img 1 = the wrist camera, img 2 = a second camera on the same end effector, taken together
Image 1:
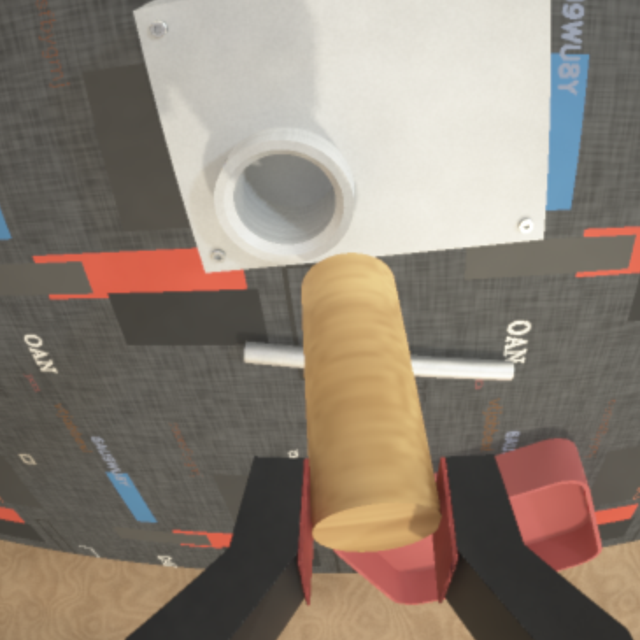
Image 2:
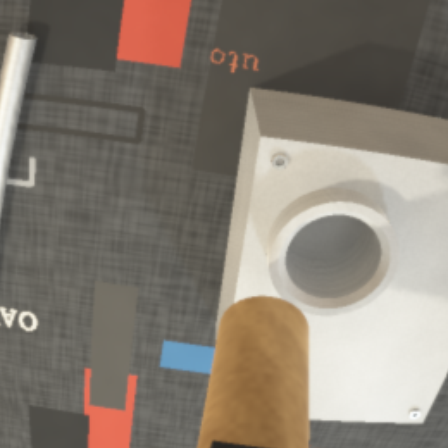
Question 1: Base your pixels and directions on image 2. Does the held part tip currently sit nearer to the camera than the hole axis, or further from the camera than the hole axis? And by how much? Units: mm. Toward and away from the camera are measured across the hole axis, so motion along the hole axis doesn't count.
6.8 mm further
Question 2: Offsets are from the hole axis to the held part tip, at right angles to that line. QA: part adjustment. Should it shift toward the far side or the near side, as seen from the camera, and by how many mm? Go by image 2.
Near side, 6.8 mm
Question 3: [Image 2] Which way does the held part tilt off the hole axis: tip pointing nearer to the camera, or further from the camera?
Nearer
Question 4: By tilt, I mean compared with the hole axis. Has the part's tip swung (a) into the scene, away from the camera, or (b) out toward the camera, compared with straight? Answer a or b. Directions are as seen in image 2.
b
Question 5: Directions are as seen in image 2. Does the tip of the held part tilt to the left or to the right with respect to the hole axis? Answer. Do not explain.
Right
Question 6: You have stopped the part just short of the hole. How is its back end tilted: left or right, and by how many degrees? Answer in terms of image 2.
Left, 8°
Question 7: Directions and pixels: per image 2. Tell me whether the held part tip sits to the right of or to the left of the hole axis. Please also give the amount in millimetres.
21.0 mm left
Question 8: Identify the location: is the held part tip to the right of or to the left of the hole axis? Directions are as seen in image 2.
Left
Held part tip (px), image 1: [348, 288]
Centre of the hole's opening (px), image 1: [283, 205]
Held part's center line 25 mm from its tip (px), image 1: [358, 371]
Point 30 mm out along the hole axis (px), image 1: [267, 279]
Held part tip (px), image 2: [264, 330]
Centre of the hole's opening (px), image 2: [335, 262]
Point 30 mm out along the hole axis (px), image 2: [359, 337]
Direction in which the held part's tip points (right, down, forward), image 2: [0.12, -0.59, 0.80]
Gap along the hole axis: 12.9 mm
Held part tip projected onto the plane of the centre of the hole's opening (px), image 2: [260, 300]
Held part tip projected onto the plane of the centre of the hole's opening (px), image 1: [348, 257]
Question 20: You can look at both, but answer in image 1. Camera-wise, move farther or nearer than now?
Nearer
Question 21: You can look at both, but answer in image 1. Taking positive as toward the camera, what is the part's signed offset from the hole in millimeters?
-13.4 mm
